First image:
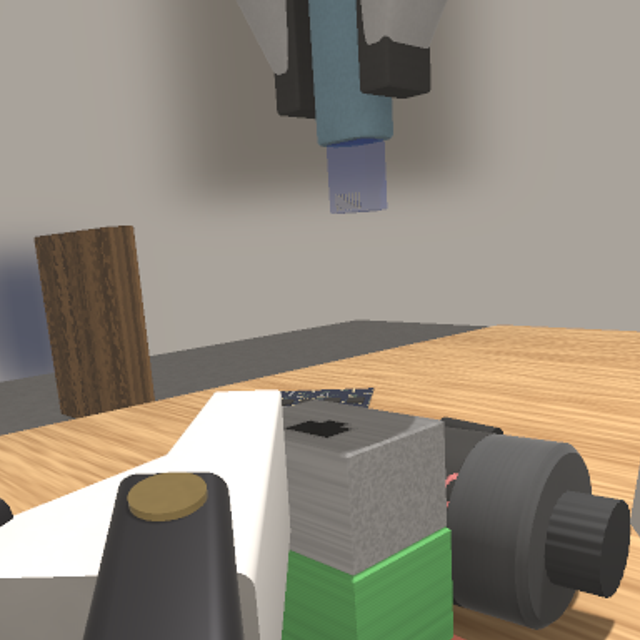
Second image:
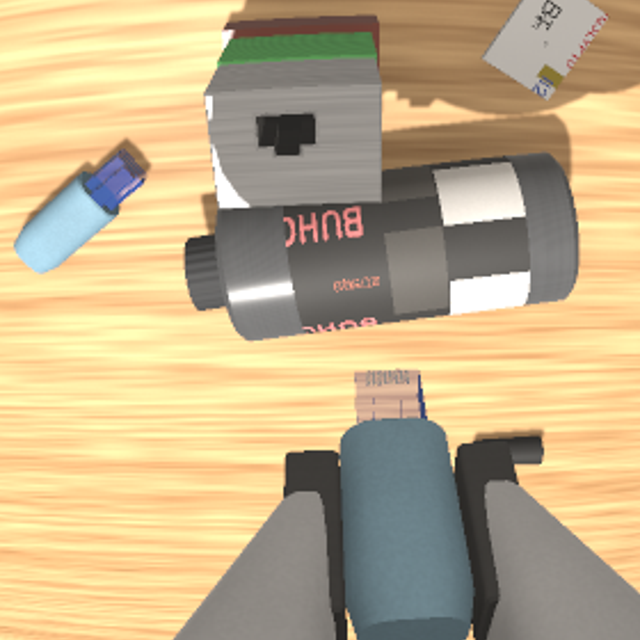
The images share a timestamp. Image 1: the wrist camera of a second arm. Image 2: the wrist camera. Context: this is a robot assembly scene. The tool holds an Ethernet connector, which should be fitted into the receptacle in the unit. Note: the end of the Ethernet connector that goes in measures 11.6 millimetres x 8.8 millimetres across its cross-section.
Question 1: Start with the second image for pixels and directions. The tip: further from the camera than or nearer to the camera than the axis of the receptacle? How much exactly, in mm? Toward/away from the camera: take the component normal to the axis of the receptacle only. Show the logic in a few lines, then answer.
The second image: tip at [386, 382], receptacle at [286, 130]
The first image: tip at [358, 211], receptacle at [318, 428]
Let g be the gap along the axis, d the offset away from the second image's camera, and s the offset to the right in the second image
s ≈ 18.2 mm
In the second image it looks 42.1 mm out along the axis: 0.36 g + 0.92 d - 0.16 s = 42.1
In the first image it looks 48.5 mm out along the axis: 0.97 g + 0.17 d + 0.19 s = 48.5
Solving: g = 40.6 mm, d = 33.0 mm
Final answer: 33.0 mm further
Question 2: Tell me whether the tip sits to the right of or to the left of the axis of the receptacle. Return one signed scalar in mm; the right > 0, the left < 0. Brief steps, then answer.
Tip at [386, 382], receptacle at [286, 130]
Gap along the axis ≈ 40.6 mm
Pushed straight in, it lands at [373, 263]
Its miss has a component of 84.3 px to the right
Scale that way ≈ 4.63 px/mm
Offset = 84.3 / 4.63 = 18.2 mm
Final answer: 18.2
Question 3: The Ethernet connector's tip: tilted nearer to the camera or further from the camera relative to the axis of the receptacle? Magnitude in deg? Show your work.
If it were straight, the Ethernet connector would be seen about 43° from end-on
It's seen about 43° from end-on
Its tail end leans 43 - 43 = 0°
Final answer: 0°
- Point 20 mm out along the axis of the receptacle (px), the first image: [310, 323]
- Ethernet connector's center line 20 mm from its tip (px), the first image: [353, 118]
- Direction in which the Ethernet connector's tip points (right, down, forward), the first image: [0.06, 0.97, 0.22]
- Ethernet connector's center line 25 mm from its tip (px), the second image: [398, 489]
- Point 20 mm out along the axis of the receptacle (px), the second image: [280, 169]
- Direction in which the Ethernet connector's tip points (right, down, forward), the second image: [-0.06, -0.63, 0.78]
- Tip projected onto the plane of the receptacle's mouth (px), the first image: [367, 386]
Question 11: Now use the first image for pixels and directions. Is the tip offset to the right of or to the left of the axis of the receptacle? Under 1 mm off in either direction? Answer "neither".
Right
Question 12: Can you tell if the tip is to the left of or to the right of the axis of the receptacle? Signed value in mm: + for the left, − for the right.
-11.1
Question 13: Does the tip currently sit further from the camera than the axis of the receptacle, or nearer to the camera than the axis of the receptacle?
Further
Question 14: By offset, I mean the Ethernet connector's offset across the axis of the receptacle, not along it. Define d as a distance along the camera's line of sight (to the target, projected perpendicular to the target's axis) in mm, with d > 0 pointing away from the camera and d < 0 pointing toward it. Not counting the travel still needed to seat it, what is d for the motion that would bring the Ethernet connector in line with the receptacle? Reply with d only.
-36.2
